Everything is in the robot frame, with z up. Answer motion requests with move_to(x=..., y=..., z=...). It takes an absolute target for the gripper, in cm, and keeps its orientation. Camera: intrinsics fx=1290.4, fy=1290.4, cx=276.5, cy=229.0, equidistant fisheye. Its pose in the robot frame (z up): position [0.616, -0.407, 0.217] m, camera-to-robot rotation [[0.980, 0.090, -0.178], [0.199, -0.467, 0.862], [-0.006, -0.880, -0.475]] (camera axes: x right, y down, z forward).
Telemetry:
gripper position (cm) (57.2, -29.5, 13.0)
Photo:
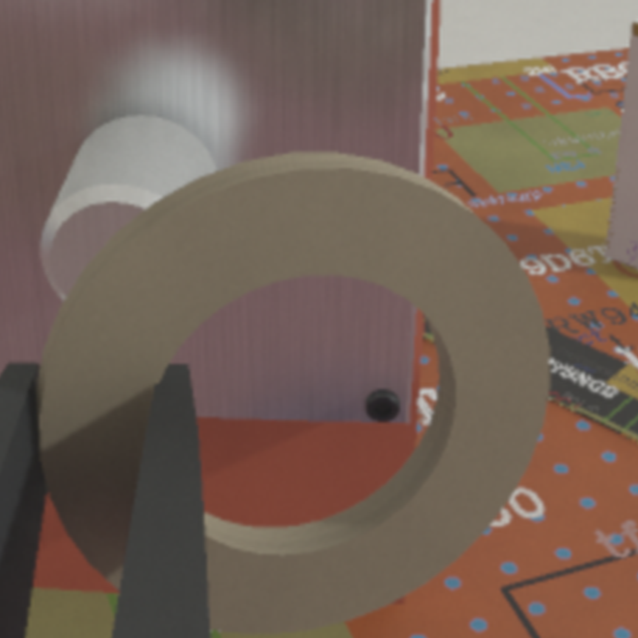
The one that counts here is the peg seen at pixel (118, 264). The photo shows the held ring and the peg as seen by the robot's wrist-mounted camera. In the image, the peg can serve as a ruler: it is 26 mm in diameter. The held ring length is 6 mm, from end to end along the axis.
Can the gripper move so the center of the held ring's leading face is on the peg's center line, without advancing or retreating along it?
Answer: move_to(x=54.2, y=-29.9, z=11.7)
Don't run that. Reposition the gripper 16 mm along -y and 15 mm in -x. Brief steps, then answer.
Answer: Now at (57.2, -29.5, 13.0)
Move by (-1.5, -1.6, 0.0)
x: 57.2 - 1.5 = 55.7
y: -29.5 - 1.6 = -31.1
z: 13.0 + 0.0 = 13.0
=> move_to(x=55.7, y=-31.1, z=13.0)
